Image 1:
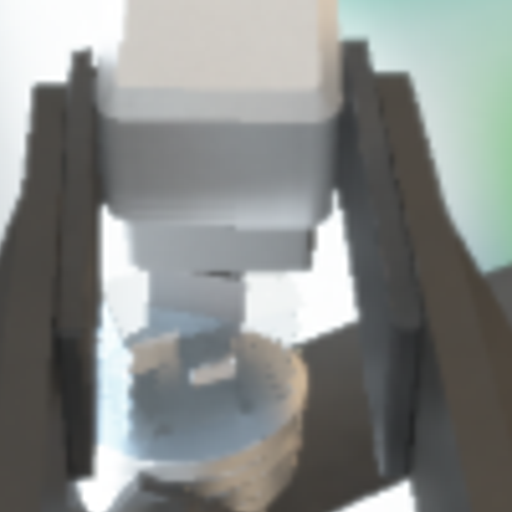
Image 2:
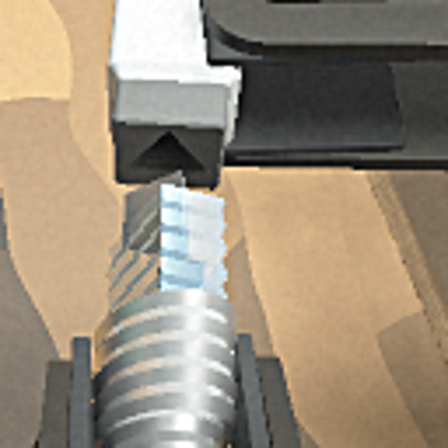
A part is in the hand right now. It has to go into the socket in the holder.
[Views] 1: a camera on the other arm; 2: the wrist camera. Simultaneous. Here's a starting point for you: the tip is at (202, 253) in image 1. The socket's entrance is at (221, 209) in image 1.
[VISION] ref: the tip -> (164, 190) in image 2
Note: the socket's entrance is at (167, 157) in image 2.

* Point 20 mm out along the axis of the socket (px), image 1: (223, 335)
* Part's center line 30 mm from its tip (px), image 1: (191, 437)
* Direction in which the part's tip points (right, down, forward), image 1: [-0.02, -0.75, -0.66]
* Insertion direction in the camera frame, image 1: [-0.08, -0.71, -0.70]
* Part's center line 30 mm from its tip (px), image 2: (162, 390)
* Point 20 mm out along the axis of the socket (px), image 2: (156, 284)
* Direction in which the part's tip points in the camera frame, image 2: [0.05, -0.88, 0.46]
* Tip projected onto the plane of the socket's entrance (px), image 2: (168, 150)
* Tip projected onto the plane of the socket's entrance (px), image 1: (201, 209)
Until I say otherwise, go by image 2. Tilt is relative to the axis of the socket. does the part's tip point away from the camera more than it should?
yes
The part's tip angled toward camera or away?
away
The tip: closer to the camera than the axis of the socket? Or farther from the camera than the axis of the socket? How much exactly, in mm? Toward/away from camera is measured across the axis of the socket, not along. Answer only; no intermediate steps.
Closer, 1.9 mm
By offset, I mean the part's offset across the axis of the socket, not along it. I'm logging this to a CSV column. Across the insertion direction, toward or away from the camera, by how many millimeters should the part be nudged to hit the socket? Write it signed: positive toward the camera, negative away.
-1.9
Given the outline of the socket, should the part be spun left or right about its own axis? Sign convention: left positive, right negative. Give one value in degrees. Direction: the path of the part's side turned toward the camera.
23
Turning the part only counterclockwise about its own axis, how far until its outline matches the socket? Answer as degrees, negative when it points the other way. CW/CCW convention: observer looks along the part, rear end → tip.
23
